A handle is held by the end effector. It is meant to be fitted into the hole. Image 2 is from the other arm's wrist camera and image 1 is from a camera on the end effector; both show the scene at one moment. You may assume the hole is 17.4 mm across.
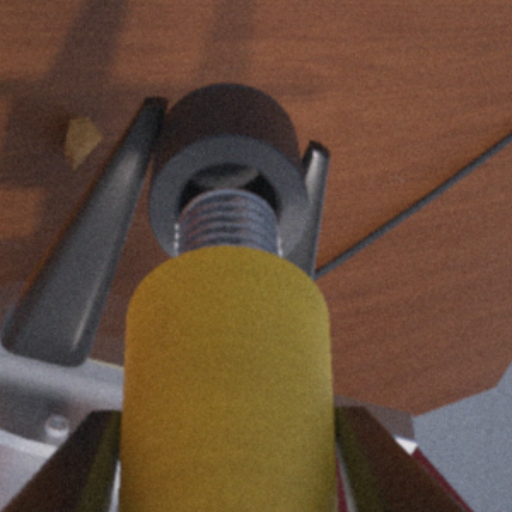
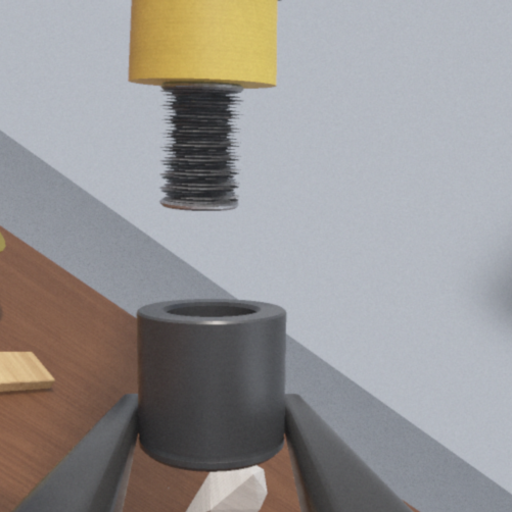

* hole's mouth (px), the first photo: (228, 210)
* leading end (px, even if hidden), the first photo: (227, 227)
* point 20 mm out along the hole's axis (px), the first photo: (229, 268)
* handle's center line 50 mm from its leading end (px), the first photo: (227, 487)
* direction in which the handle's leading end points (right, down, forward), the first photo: [0.02, -0.57, 0.82]
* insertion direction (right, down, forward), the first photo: [0.01, -0.45, 0.89]
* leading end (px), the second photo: (199, 206)
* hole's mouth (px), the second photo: (211, 308)
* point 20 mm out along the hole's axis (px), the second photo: (211, 202)
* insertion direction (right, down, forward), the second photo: [0.00, 0.99, 0.13]
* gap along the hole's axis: 19.4 mm
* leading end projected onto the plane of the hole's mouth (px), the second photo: (199, 303)
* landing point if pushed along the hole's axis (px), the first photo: (226, 174)

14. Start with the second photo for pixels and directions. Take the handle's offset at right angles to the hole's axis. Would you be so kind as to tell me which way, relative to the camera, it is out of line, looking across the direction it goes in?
Away from the camera

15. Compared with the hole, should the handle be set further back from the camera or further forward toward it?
Further forward

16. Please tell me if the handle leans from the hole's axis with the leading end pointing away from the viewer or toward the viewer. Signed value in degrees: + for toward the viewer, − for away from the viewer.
-8

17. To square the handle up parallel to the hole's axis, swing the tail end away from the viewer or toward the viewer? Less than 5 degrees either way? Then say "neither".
away

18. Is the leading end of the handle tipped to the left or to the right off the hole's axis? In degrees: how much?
left, 2 degrees

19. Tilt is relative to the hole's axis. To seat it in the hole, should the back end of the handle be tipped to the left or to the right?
left

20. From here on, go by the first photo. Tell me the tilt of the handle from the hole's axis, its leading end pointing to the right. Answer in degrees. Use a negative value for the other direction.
+1

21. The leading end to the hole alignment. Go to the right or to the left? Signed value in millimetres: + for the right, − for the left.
+0.2

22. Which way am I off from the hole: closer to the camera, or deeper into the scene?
Closer to the camera.

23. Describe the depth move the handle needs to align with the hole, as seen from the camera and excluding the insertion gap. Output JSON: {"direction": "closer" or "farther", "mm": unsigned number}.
{"direction": "farther", "mm": 6.8}

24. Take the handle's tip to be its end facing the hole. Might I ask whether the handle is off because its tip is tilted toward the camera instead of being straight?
Yes

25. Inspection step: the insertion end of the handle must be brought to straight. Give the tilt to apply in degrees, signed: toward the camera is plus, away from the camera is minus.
-8°
